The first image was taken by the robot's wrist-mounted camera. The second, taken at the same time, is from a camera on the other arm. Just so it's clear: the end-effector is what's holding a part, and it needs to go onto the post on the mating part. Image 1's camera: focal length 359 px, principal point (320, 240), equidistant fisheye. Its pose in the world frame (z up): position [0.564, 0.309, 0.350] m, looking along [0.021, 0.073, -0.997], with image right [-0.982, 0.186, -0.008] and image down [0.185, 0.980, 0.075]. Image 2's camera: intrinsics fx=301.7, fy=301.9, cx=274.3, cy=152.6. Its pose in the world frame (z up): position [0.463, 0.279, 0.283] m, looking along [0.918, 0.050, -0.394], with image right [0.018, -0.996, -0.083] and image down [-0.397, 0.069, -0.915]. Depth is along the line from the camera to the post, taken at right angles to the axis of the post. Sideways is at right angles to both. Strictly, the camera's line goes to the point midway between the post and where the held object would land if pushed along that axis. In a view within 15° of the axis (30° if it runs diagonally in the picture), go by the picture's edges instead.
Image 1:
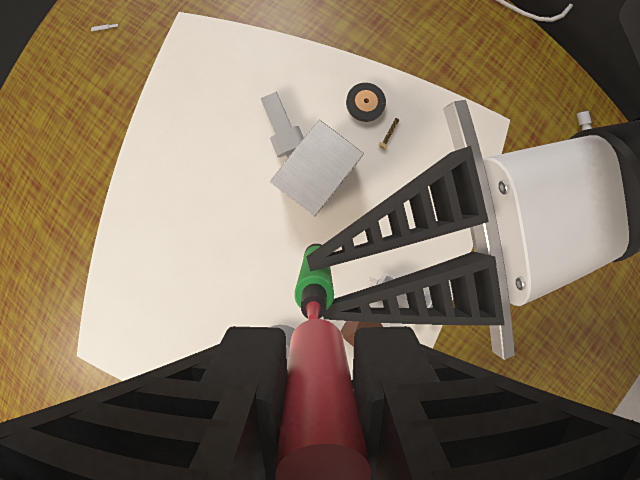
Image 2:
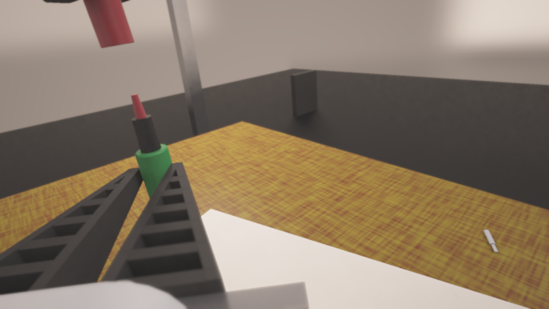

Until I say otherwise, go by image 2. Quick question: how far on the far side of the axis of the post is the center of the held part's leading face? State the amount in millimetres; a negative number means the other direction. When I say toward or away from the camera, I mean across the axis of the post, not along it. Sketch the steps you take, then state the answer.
Image 2: leading end at (118, 45), post at (134, 94)
Image 1: leading end at (316, 342), post at (312, 318)
Let g be the gap along the axis, d the offset away from image 2's camera, and s the offset to the right in image 2
s ≈ -0.2 mm
In image 2 it looks 16.5 mm out along the axis: 0.99 g + 0.14 d = 16.5
In image 1 it looks 1.1 mm across the axis (right is positive): -0.75 d - 0.66 s = 1.1
Solving: g = 16.8 mm, d = -1.3 mm
Answer: -1.3
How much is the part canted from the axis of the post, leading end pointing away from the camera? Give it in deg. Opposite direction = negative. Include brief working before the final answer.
If it were straight, the part would be seen about 90° from end-on
It's seen about 90° from end-on
Its back end leans 90 - 90 = 0°
Answer: 0
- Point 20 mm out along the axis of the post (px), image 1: (310, 351)
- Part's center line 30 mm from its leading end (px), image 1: (321, 436)
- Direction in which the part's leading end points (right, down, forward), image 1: [-0.03, -0.15, 0.99]
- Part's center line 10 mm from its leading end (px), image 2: (106, 12)
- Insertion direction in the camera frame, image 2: [0.12, 0.91, 0.39]
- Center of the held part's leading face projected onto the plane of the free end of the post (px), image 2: (133, 95)
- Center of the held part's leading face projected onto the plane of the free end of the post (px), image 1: (317, 316)
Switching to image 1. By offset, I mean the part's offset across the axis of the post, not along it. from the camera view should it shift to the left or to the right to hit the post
to the left
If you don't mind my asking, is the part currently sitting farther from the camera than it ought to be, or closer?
closer
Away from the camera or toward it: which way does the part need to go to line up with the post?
away
